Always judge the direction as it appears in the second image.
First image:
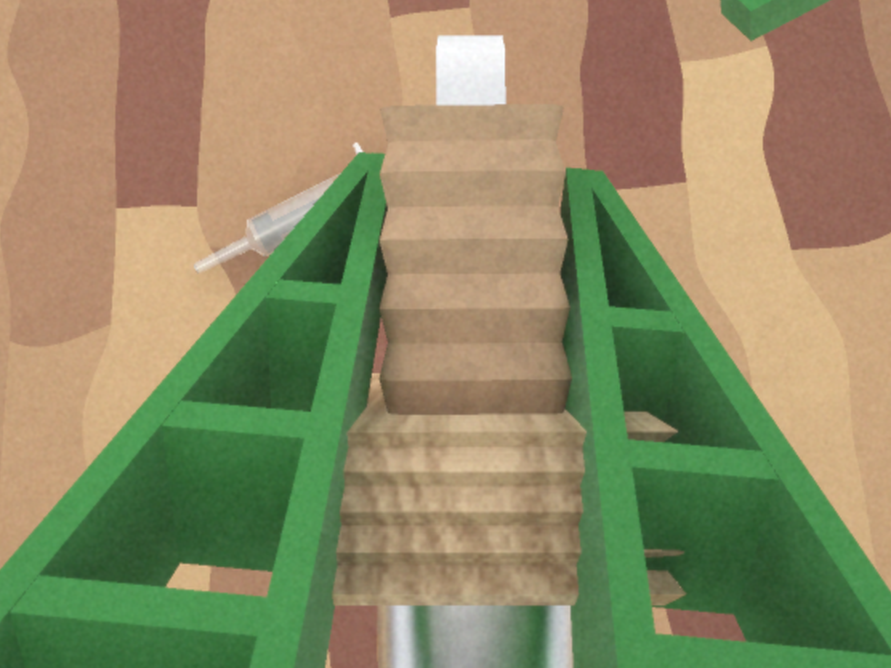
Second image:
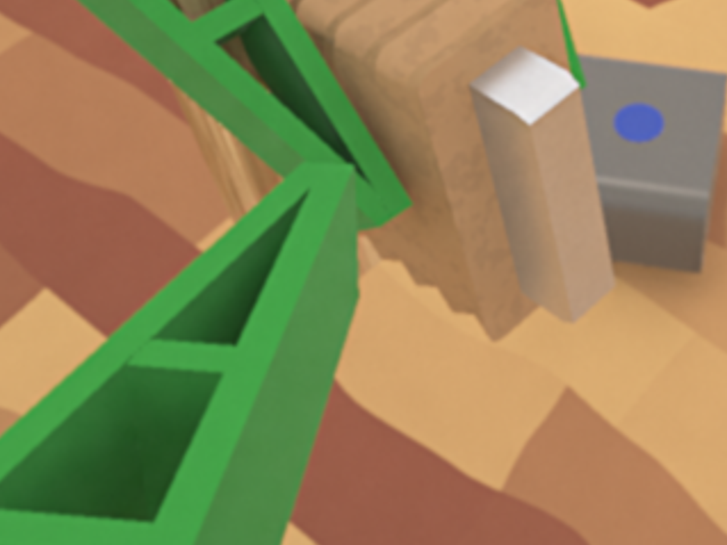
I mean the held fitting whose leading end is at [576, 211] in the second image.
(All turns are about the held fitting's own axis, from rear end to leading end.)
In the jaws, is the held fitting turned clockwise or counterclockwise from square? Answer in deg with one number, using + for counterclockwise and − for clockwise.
0
